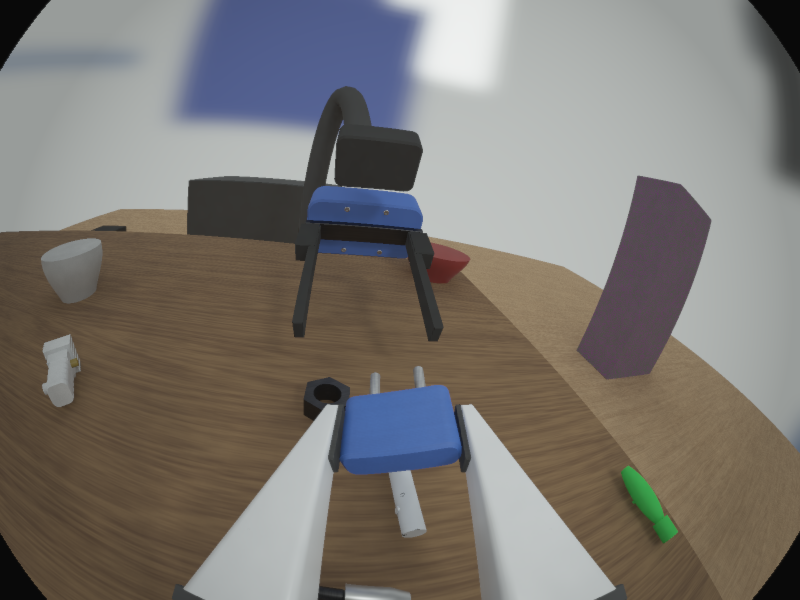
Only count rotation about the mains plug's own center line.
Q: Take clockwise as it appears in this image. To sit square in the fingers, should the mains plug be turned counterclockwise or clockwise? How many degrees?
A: Clockwise, 10 degrees
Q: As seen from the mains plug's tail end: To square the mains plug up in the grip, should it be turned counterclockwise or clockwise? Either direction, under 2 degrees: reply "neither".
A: Clockwise
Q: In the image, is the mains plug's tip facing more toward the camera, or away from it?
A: Away
